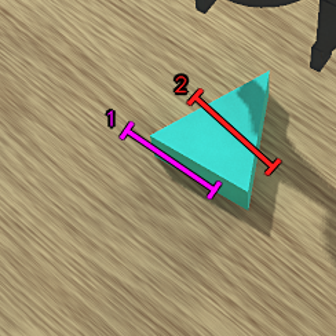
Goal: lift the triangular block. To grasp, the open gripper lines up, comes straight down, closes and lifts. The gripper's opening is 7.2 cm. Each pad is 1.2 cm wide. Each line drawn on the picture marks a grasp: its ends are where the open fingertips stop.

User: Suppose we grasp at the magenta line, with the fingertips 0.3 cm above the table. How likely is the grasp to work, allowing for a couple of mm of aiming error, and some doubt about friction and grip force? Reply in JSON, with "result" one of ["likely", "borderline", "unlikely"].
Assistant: {"result": "unlikely"}
